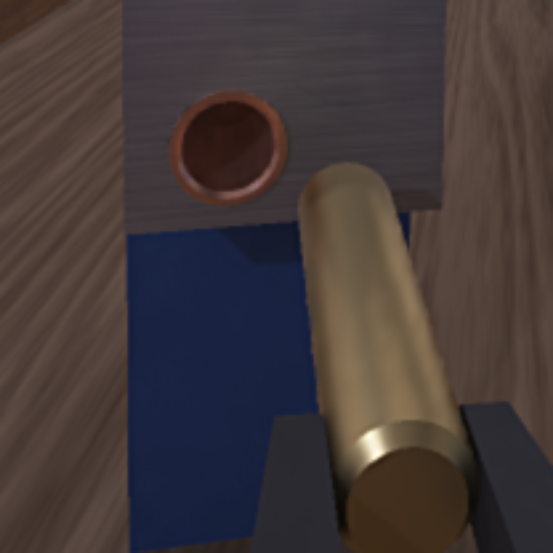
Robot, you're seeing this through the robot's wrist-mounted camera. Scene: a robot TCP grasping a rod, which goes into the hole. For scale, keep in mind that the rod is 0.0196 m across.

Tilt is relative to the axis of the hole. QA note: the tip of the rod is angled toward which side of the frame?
Right

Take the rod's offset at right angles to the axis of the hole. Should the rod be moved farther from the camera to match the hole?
No

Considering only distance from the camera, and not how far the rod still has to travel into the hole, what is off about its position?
It is too far from the camera

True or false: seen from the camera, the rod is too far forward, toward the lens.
False

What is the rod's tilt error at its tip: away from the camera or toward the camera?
The tip is off by 2° away from the camera.

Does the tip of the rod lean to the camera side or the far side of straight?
It leans to the far side, by 2°.

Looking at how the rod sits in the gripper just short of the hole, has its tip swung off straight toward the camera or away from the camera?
Its tip has swung 2° away from the camera.

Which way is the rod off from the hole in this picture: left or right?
right
